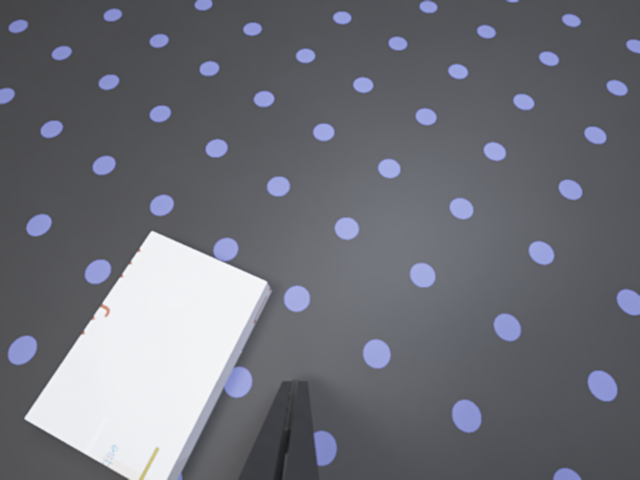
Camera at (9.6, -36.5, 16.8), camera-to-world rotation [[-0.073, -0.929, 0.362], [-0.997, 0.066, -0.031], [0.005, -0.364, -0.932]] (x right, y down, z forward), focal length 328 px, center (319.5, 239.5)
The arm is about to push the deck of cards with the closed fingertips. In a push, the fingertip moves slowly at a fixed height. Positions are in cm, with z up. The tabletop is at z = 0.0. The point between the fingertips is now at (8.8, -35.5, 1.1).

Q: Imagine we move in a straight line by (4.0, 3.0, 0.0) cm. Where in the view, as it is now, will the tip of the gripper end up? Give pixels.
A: (228, 302)

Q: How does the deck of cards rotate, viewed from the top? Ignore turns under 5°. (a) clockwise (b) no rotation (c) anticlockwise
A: c
